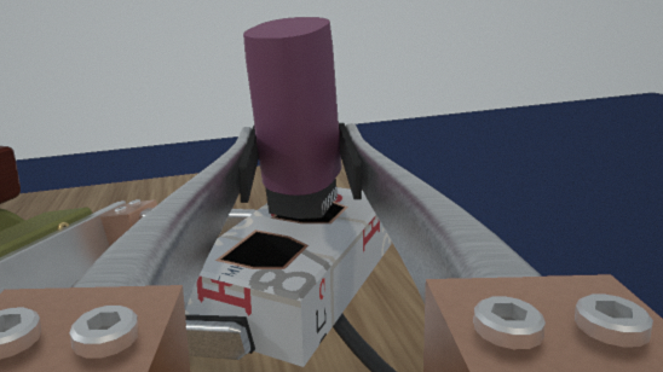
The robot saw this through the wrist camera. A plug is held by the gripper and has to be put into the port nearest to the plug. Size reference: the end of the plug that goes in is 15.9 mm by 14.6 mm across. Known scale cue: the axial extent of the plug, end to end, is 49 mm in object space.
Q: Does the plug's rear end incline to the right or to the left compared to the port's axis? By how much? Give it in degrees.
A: left, 3.2 deg
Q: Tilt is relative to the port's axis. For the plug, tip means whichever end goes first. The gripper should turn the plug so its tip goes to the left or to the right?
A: So the tip goes to the left.
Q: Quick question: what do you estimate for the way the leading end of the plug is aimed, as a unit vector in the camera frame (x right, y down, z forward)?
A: [0.10, 0.92, 0.38]
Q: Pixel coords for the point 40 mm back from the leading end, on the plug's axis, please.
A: x=290, y=64
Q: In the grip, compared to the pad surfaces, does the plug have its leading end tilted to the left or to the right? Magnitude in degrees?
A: right, 3.8 deg
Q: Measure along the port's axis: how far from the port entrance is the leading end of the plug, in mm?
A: 2 mm
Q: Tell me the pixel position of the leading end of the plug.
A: x=305, y=203
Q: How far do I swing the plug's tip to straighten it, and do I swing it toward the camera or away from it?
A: 8.7°, toward the camera
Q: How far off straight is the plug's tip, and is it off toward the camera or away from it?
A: 8.7°, away from the camera
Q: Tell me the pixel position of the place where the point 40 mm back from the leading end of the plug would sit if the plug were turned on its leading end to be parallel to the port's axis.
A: x=299, y=58
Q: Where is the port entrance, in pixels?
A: x=312, y=210
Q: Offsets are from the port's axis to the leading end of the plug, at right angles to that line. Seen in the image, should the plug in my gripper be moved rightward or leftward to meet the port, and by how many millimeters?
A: Rightward, 2 mm
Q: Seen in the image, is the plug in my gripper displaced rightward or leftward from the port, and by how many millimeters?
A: Leftward, 2 mm
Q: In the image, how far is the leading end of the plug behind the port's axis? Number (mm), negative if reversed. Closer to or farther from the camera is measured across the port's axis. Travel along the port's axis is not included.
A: 1
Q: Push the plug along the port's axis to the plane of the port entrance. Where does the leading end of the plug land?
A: x=305, y=209
